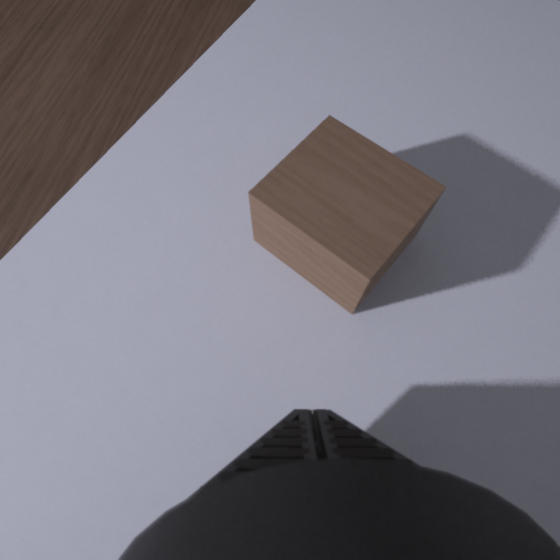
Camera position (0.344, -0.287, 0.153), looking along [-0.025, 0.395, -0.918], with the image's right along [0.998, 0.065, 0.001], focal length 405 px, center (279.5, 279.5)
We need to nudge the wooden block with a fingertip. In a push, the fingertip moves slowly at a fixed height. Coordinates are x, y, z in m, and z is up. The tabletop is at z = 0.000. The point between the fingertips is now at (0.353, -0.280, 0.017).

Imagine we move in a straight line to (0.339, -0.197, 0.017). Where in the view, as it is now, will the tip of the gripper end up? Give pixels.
(283, 206)

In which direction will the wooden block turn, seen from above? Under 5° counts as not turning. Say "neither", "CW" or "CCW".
CW

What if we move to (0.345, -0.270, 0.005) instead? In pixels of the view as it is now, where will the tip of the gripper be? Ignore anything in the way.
(286, 401)

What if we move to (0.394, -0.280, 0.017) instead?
(440, 440)
